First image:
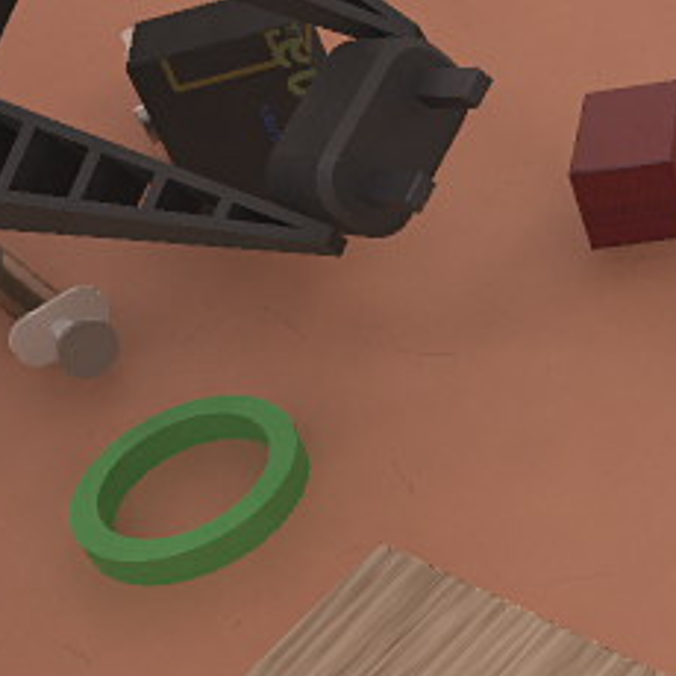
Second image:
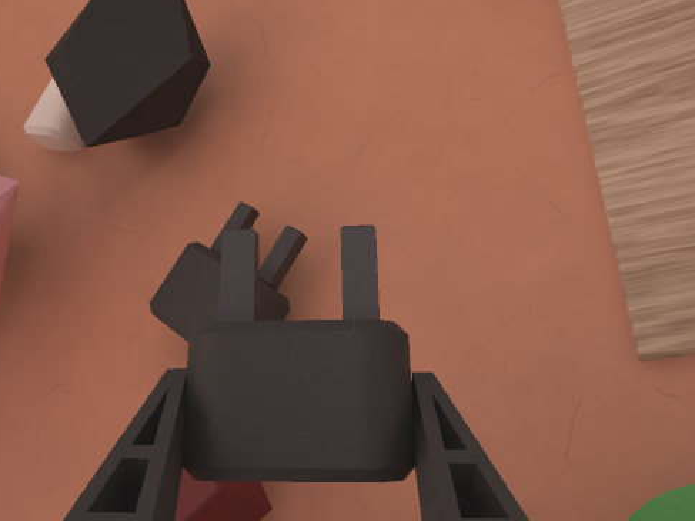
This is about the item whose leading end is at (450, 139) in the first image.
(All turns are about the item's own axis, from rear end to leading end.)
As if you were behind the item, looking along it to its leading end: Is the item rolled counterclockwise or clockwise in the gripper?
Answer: counterclockwise
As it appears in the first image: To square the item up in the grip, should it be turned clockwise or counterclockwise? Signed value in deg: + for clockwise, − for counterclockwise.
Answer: -7
